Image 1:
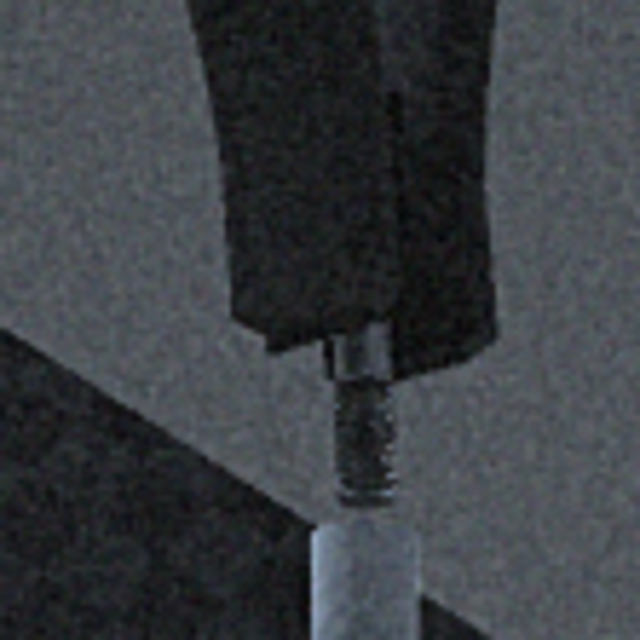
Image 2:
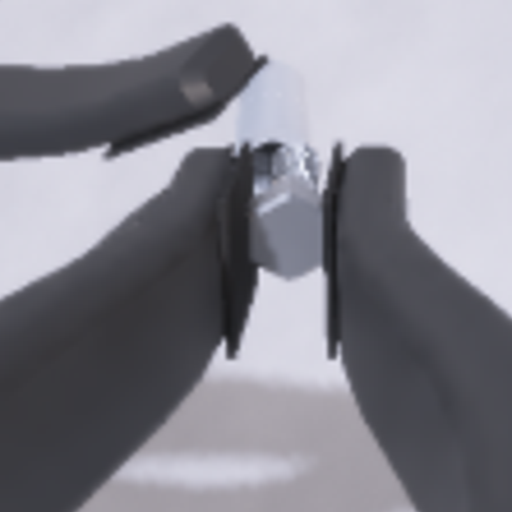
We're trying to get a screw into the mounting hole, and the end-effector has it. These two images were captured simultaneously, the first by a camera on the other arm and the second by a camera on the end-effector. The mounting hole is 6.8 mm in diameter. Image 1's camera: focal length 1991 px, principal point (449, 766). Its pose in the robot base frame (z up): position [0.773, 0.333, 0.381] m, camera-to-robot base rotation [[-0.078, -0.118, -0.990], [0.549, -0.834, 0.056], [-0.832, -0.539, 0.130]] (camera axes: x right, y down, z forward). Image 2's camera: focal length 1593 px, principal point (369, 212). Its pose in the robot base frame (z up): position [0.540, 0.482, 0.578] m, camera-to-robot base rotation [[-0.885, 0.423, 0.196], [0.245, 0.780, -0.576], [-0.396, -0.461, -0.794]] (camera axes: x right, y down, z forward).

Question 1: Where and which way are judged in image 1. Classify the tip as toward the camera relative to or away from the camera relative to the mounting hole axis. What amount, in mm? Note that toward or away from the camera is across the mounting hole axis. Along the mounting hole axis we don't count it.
Away, 3.5 mm
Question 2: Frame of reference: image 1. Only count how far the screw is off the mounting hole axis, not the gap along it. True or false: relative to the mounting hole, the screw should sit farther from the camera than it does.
False
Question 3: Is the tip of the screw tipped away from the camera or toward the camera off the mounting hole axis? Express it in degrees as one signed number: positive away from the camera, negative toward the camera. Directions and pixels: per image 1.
2
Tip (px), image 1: (366, 501)
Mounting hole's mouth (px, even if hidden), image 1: (366, 537)
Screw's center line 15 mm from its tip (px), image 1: (362, 354)
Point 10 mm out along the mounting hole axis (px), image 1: (367, 437)
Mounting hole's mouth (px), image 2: (273, 166)
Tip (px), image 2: (296, 164)
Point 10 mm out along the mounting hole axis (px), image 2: (273, 193)
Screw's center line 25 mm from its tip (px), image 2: (289, 236)
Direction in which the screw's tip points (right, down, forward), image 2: [-0.01, -0.35, 0.94]
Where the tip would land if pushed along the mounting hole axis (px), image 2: (295, 151)
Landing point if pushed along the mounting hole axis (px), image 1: (366, 548)
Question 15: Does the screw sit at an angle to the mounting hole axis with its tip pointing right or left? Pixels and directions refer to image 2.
Right
